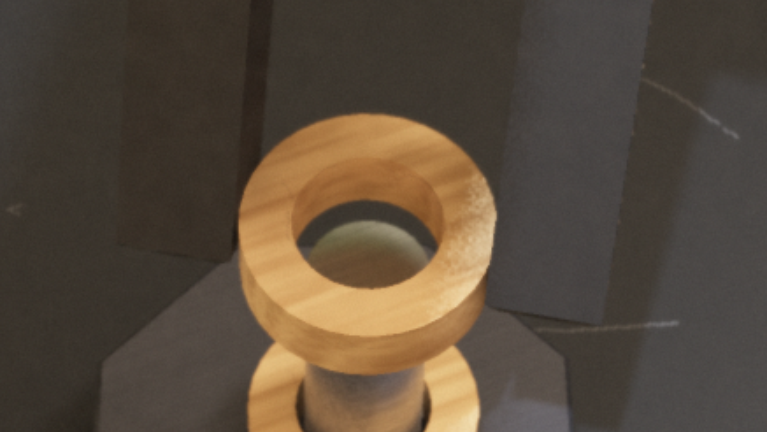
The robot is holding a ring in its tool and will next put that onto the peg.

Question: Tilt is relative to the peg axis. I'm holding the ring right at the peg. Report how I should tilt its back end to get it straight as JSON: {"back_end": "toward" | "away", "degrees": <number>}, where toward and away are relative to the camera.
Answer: {"back_end": "away", "degrees": 3}

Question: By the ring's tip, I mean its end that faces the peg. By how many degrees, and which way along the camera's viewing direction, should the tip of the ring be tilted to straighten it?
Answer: 3° toward the camera

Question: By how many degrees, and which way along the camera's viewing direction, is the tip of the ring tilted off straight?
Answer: 3° away from the camera

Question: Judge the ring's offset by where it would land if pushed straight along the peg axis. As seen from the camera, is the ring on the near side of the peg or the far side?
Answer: near
